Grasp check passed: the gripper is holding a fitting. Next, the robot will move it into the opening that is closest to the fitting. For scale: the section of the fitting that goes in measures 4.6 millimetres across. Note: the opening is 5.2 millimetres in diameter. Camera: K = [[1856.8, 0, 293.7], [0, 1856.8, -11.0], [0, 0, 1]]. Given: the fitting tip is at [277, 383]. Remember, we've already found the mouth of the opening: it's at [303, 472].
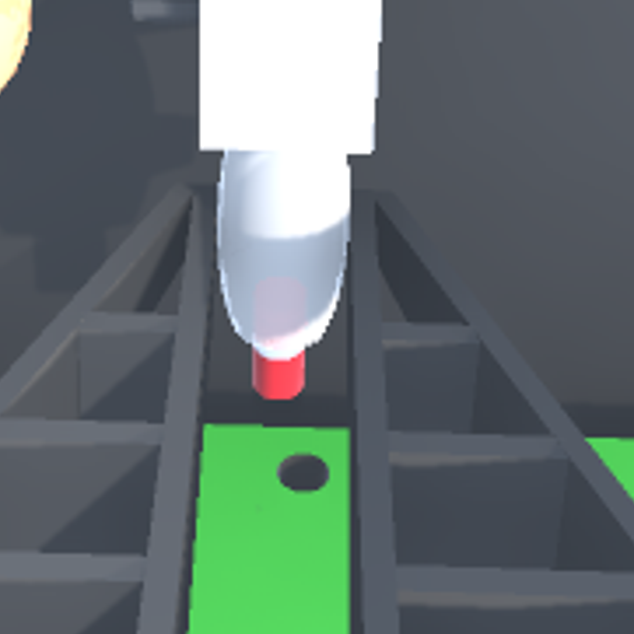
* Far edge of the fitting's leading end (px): [278, 365]
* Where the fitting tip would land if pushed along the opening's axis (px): [273, 512]

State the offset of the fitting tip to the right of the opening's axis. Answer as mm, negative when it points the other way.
-2.8

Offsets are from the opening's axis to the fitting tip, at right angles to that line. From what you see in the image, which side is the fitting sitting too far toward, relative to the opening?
The left

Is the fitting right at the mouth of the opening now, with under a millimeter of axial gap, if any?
No
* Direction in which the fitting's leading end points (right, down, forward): [-0.03, 0.86, 0.51]

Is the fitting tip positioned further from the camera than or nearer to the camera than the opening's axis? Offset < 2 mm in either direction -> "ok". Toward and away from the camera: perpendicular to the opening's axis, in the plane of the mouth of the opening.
Nearer

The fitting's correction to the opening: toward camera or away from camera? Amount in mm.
Away from camera, 5.2 mm.
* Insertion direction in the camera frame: [-0.03, 0.86, 0.51]
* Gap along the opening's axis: 16.4 mm
